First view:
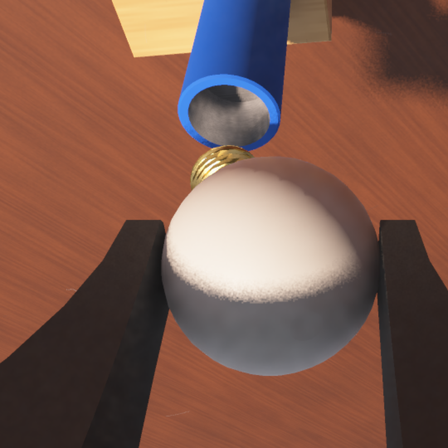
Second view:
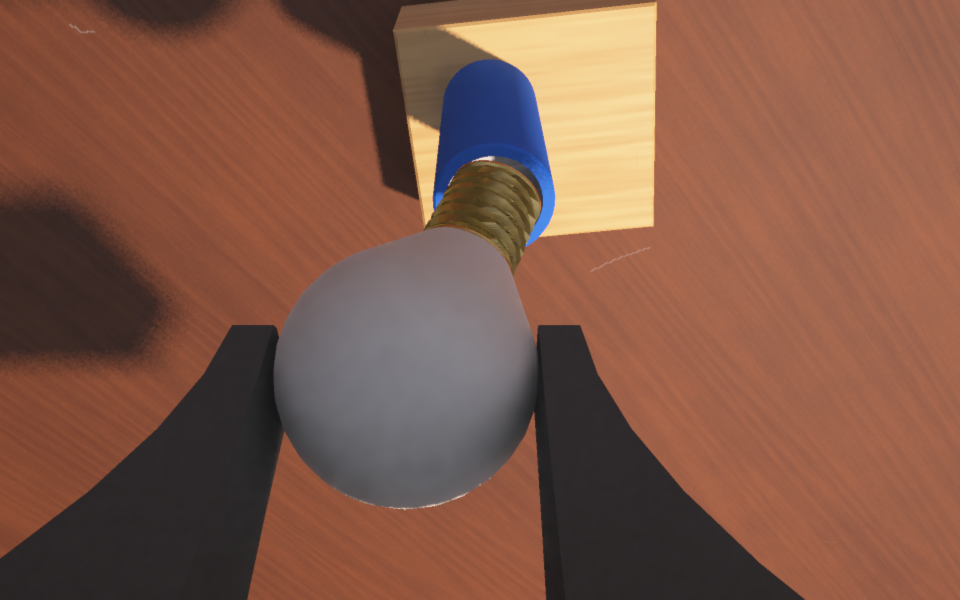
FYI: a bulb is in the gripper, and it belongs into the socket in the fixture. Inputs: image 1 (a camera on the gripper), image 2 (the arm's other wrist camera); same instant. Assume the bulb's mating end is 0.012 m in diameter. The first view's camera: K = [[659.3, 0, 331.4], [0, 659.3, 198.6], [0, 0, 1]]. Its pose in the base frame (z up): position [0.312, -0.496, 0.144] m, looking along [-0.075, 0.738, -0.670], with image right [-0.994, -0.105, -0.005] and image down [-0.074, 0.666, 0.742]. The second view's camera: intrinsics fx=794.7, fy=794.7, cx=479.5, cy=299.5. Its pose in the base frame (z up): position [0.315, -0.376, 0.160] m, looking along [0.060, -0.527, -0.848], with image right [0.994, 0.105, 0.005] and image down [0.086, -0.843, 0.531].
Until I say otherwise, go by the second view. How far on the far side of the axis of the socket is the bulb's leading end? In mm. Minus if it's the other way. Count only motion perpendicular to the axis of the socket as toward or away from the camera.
-5
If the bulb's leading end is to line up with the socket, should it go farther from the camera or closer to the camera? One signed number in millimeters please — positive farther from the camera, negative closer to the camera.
5
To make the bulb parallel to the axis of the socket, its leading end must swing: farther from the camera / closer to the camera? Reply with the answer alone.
Farther
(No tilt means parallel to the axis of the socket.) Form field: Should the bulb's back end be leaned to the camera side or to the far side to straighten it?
The back end should be leaned 20° to the camera side.
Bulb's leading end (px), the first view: [225, 177]
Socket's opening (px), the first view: [229, 117]
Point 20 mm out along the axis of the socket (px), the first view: [214, 208]
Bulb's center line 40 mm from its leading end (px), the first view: [302, 319]
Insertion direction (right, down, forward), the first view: [0.00, -0.74, 0.67]
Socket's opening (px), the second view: [494, 202]
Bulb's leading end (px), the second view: [497, 194]
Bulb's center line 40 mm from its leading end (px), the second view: [357, 476]
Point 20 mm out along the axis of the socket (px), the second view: [497, 276]
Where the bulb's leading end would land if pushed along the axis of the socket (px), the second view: [496, 166]
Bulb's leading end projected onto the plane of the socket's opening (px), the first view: [231, 140]
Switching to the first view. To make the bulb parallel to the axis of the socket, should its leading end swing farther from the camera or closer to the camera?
Closer
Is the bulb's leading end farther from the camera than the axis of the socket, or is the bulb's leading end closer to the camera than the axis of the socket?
Farther
